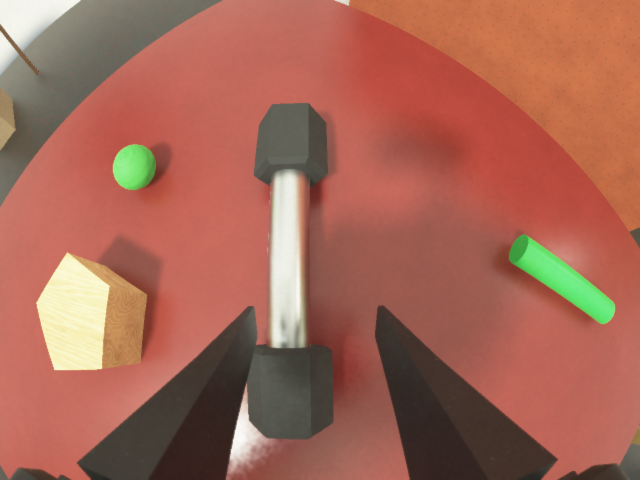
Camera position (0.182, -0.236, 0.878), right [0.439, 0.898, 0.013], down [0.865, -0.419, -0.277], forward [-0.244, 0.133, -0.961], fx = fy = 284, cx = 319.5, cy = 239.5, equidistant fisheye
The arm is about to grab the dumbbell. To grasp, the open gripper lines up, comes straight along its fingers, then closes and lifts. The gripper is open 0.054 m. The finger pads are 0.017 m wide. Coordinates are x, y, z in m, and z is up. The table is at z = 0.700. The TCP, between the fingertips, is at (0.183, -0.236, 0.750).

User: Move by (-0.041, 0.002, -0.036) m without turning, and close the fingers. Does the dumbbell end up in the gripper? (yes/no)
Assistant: yes

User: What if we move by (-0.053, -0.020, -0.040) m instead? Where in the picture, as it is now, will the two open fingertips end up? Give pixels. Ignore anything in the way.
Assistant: (209, 256) and (293, 257)

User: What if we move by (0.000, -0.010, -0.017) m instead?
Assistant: (246, 328) and (352, 329)

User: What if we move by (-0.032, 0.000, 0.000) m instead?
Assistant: (229, 258) and (344, 258)
